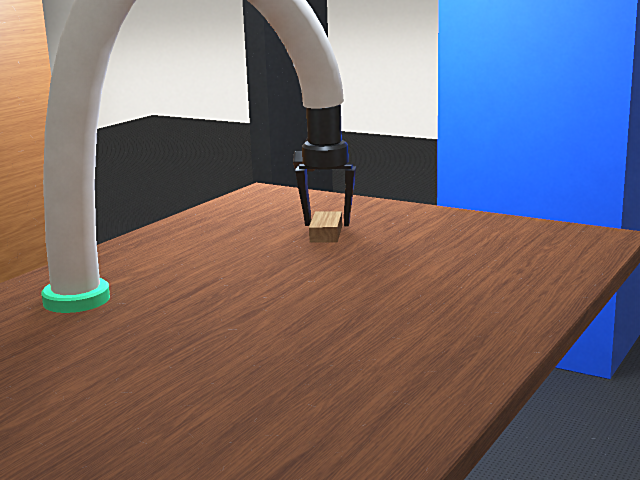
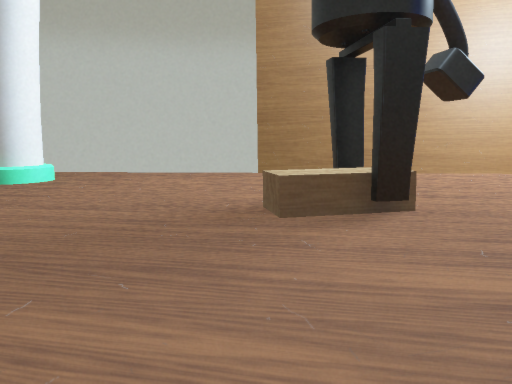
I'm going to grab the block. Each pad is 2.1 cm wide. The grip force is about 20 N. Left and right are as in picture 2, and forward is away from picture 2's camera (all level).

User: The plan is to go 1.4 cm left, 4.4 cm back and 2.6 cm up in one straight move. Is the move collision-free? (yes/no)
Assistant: no
